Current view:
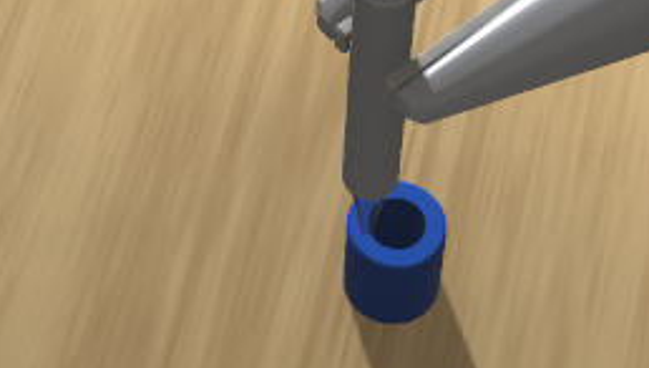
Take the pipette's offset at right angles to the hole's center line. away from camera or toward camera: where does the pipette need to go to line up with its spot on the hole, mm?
away from camera, 5 mm
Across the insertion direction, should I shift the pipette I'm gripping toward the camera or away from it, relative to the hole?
I should shift it away from the camera.
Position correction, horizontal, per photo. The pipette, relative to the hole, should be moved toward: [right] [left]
Right
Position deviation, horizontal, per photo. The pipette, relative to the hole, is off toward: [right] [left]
Left
